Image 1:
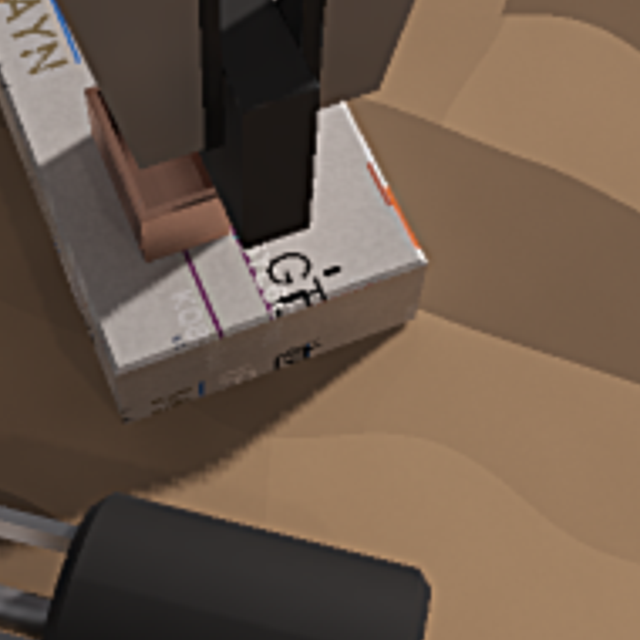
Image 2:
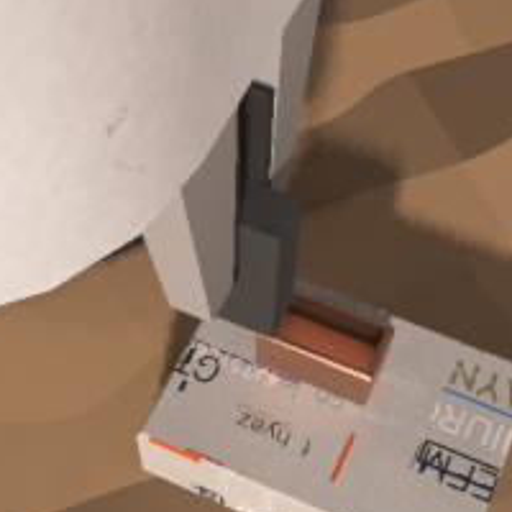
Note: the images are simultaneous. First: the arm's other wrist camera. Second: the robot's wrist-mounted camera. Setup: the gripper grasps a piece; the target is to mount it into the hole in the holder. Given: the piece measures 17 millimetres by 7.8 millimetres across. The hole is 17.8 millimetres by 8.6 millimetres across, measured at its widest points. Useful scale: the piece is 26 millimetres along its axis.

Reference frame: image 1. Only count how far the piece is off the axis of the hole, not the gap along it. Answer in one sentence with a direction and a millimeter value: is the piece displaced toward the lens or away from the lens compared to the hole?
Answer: It is displaced 12 mm toward the lens.
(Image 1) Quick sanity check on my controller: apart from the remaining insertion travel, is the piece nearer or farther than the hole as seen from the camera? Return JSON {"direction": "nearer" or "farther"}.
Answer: {"direction": "nearer"}
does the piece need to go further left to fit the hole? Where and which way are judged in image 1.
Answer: yes
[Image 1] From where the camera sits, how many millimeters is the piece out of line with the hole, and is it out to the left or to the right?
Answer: 10 mm, to the right
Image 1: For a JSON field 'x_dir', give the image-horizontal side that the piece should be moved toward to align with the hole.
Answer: left
